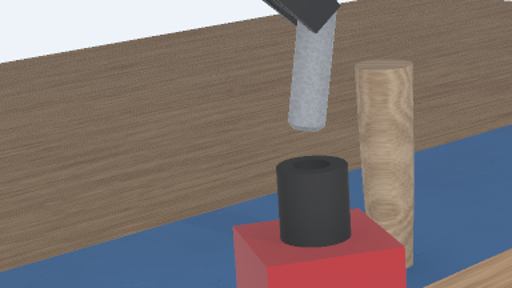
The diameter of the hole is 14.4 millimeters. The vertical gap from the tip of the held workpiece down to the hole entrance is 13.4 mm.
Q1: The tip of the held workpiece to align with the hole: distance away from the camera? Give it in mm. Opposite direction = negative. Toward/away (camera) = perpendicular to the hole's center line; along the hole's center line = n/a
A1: -1.0

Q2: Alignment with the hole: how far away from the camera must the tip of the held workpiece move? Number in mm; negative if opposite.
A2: -1.0

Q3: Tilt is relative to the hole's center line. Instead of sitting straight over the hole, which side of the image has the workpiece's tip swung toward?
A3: Left

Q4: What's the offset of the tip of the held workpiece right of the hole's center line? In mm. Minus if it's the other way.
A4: -1.4

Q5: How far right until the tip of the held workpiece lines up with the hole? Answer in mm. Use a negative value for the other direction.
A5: +1.4

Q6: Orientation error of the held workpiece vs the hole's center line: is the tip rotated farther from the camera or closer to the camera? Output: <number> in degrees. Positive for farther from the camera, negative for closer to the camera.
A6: -3.4

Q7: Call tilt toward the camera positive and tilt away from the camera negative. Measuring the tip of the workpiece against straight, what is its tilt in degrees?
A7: +3.4°
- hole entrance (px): (311, 164)
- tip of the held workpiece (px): (306, 129)
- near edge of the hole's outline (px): (312, 169)
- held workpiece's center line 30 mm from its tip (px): (313, 48)
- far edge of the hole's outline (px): (311, 159)
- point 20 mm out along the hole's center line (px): (309, 112)
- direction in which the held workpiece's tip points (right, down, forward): [-0.10, 0.98, 0.17]
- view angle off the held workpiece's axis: 80.0°
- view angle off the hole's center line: 74.9°
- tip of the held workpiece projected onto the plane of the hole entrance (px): (308, 163)
